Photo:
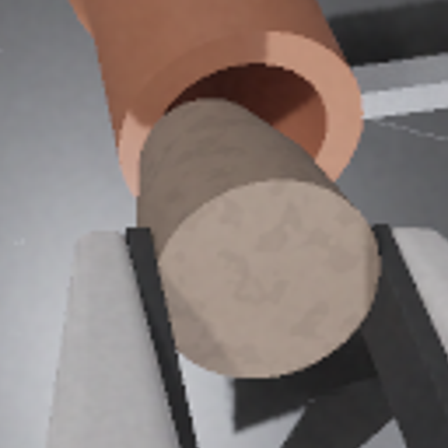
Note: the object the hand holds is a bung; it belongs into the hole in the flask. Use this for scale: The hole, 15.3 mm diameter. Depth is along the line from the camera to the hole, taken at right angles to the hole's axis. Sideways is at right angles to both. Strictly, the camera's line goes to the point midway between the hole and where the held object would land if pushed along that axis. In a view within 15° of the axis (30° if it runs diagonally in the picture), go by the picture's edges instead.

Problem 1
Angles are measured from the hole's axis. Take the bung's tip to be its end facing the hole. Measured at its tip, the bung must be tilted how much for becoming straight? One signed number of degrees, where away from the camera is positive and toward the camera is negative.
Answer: -13°

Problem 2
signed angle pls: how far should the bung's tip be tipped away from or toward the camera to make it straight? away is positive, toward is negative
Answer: -13°

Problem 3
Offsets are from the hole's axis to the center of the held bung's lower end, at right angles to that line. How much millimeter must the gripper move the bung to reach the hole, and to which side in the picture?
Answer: 3 mm to the right

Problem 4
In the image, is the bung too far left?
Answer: Yes

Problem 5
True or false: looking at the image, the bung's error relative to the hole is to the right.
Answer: False

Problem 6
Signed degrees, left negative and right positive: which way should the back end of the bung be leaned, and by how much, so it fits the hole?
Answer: -4°

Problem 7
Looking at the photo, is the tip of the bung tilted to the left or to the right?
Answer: To the left.

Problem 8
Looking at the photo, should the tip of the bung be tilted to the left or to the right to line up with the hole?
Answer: To the right.
